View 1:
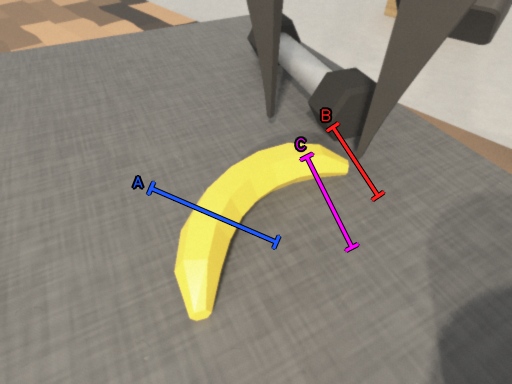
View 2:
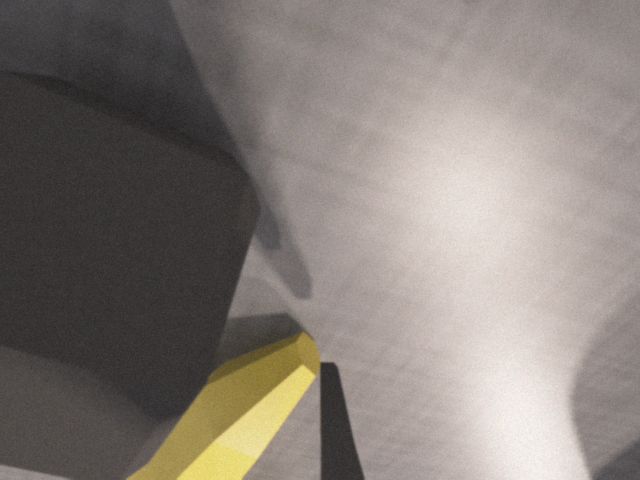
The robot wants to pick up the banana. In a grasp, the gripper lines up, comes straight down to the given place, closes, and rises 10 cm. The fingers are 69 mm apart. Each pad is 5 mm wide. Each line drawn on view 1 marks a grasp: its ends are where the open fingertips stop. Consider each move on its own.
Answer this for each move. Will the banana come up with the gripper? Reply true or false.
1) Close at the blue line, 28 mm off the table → false
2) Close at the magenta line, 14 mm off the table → false
